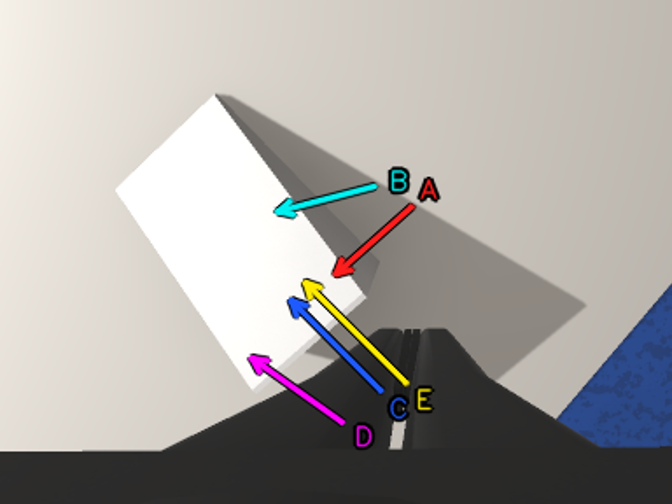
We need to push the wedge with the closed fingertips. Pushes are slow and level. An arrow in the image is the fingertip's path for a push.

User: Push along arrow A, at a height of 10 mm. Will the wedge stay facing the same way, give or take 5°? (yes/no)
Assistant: no
